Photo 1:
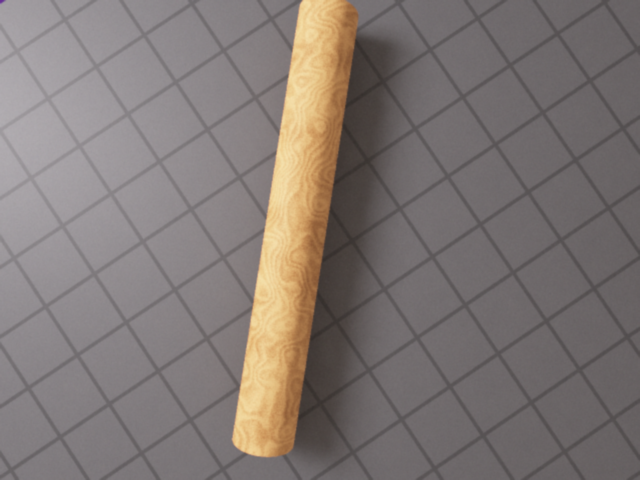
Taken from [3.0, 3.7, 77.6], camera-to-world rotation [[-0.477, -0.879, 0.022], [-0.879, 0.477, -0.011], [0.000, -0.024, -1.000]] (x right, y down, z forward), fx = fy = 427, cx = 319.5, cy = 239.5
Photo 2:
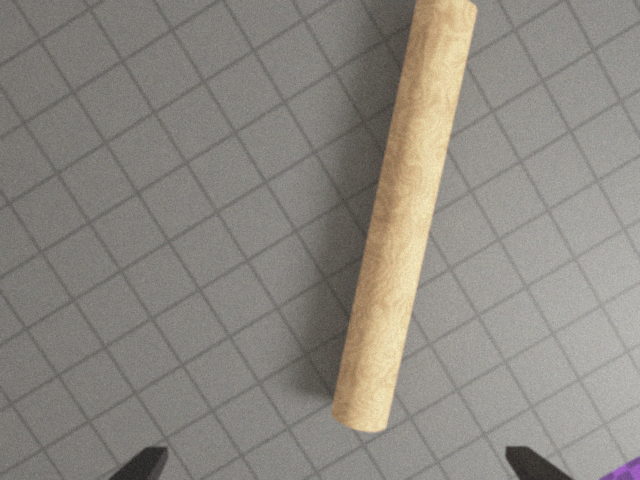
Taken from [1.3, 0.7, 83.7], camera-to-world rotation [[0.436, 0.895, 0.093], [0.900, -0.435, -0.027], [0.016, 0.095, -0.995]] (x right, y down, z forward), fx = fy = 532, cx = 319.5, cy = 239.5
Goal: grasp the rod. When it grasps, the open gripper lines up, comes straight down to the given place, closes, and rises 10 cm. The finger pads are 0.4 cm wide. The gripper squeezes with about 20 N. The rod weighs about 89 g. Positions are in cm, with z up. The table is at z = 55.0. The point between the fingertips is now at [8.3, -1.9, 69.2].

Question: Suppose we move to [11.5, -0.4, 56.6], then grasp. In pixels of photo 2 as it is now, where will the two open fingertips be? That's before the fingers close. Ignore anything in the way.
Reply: [285, 373] and [468, 373]

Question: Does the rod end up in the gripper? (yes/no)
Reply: yes

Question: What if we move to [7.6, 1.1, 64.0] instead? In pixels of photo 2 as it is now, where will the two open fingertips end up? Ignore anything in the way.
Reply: [267, 335] and [520, 335]

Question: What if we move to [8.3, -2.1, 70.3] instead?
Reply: [148, 476] and [512, 475]

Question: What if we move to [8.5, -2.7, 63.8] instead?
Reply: [187, 396] and [436, 396]

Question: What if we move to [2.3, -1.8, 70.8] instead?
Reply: [38, 270] and [431, 272]

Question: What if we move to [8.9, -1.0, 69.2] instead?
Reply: [204, 457] and [540, 456]
